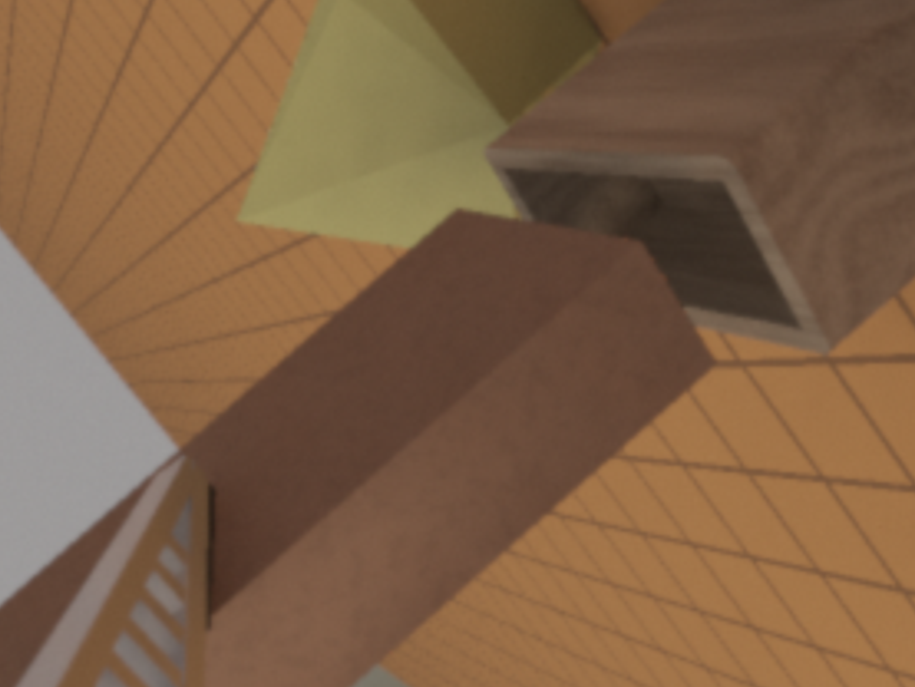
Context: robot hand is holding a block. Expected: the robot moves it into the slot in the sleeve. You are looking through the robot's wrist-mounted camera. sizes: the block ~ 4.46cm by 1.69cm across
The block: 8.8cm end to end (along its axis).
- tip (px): (575, 277)
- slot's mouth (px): (636, 240)
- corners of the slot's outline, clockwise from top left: (502, 167), (723, 180), (803, 329), (572, 284)
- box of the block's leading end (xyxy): [457, 206, 718, 363]
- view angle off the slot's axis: 67 degrees
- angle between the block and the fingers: 69 degrees
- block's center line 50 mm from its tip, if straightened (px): (253, 547)
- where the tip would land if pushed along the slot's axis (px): (629, 231)

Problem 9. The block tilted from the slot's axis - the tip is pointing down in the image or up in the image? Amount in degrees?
up, 1 degree

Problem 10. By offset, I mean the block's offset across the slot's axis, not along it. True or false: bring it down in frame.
True

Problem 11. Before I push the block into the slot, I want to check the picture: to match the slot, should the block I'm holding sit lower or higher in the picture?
lower

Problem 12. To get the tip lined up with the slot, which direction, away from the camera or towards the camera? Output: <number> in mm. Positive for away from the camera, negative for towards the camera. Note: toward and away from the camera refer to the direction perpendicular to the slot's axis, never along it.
-0.1

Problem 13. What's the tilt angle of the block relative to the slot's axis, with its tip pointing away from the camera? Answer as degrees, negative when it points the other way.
-3

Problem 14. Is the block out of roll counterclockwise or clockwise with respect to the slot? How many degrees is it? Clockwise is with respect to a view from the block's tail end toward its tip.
0 degrees

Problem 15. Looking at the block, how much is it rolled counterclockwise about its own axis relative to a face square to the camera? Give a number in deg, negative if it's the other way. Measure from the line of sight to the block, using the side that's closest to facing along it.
-25
